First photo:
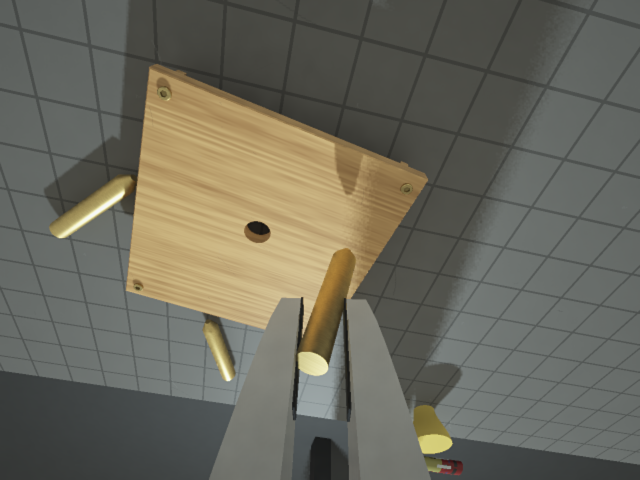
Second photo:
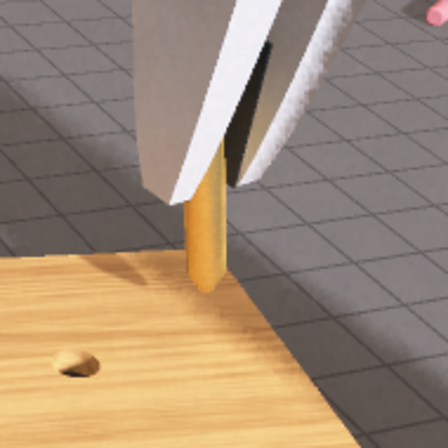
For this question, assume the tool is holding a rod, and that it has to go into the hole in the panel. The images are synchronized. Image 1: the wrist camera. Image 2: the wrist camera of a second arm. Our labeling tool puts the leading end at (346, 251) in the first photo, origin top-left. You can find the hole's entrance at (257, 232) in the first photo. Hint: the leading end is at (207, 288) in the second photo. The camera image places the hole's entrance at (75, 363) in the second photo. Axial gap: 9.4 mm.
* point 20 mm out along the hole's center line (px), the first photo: (247, 265)
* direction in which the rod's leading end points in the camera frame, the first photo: [0.25, -0.51, 0.82]
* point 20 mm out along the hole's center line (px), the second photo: (87, 281)
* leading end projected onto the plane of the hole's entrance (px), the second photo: (199, 324)
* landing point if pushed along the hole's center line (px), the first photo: (345, 236)
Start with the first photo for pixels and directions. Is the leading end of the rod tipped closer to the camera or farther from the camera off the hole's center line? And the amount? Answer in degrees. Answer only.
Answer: farther, 1°
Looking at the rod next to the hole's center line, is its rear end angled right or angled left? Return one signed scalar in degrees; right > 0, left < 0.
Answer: -13
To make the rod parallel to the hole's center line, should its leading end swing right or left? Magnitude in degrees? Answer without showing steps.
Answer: left, 13°
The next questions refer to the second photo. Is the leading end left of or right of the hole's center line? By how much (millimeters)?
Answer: right, 24.4 mm
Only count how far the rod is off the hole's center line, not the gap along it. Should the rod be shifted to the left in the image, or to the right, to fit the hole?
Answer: It should be shifted to the left.
